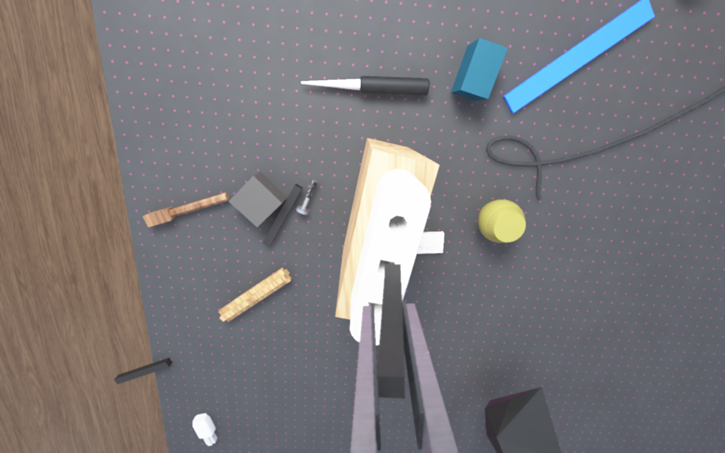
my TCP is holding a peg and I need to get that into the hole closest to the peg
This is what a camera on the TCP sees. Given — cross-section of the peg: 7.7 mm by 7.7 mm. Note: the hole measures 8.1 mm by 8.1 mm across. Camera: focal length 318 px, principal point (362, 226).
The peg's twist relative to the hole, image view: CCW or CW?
CCW
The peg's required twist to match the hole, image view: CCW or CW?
CW
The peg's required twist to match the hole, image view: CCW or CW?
CW
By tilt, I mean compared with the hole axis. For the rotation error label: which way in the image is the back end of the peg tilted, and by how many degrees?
Left, 6°
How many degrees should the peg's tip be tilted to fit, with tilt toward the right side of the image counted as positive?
-6°
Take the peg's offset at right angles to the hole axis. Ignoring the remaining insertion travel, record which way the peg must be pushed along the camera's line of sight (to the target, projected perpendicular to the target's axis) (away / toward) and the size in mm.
Away, 4.4 mm
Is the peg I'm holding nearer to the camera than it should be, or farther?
It's nearer than it should be.
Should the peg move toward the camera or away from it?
away
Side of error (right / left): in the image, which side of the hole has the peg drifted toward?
Right
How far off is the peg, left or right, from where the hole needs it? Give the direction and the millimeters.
3.1 mm right
